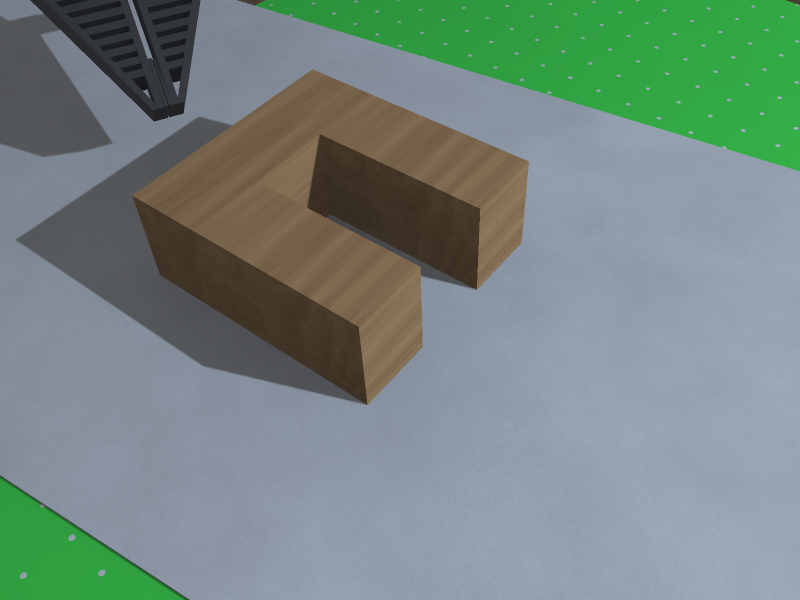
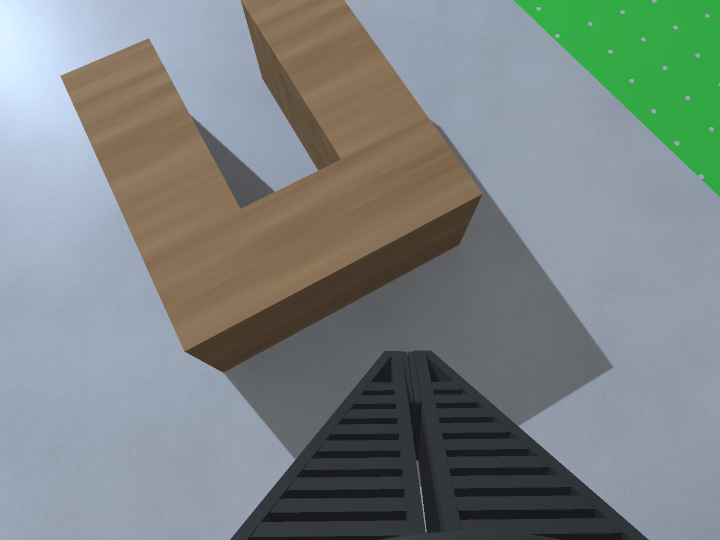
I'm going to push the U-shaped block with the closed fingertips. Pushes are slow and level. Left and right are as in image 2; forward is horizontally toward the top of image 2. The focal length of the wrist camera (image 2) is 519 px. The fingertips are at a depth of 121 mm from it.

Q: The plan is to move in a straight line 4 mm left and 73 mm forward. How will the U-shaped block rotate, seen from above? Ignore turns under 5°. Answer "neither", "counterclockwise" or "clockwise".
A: counterclockwise
